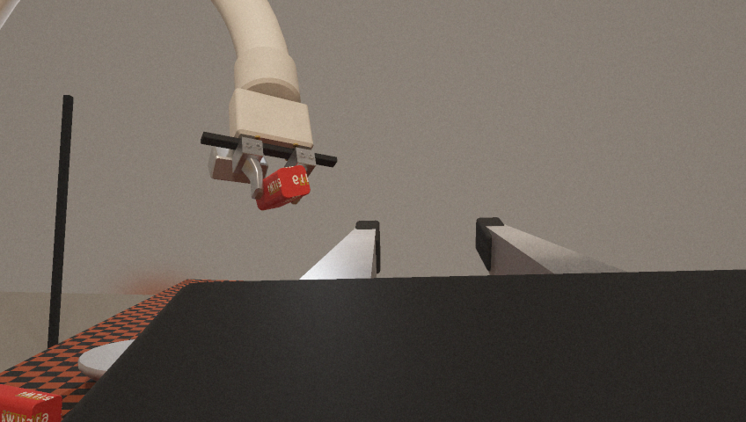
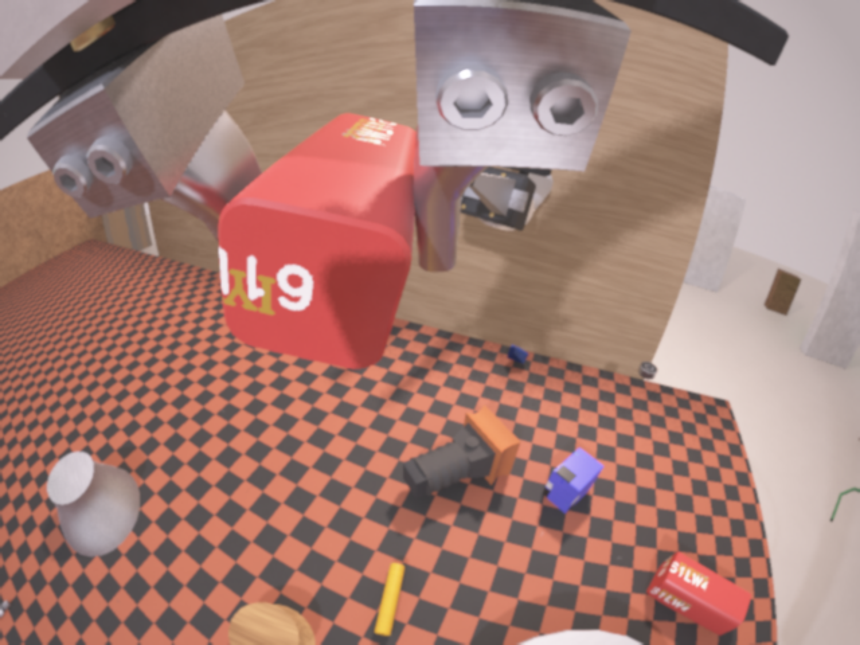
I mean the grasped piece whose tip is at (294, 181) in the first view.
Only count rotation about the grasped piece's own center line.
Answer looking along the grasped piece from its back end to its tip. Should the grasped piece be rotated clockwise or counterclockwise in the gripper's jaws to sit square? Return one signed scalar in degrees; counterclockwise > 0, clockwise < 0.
18

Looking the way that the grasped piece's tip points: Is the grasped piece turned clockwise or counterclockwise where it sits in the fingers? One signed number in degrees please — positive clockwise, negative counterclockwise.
18

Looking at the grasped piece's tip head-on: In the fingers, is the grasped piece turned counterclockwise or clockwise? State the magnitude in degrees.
counterclockwise, 18°

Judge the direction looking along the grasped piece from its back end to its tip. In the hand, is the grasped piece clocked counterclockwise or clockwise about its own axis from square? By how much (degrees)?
clockwise, 18°
